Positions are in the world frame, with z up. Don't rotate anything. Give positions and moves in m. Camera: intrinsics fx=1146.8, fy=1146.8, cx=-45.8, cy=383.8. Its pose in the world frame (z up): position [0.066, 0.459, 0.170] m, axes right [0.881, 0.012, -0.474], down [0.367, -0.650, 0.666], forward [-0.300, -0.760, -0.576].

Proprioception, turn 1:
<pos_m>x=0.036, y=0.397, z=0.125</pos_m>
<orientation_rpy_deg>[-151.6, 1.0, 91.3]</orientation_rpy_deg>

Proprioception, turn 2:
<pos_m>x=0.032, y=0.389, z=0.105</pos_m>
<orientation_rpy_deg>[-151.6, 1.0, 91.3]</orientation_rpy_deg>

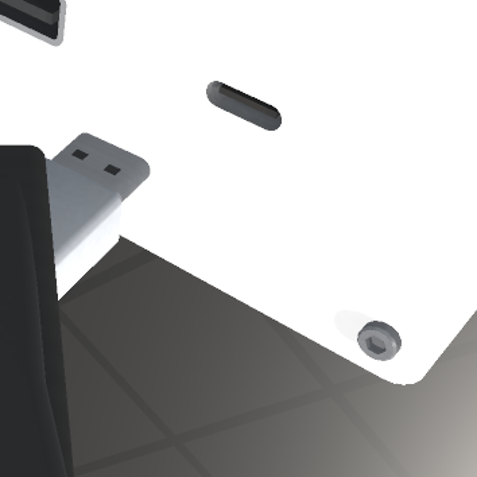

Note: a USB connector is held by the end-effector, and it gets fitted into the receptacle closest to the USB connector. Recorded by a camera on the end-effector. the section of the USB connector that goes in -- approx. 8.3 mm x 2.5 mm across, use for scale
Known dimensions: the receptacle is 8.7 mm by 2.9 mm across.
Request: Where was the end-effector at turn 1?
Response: x=0.036, y=0.397, z=0.125
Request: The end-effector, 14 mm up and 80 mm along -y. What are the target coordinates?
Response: x=0.032, y=0.309, z=0.119
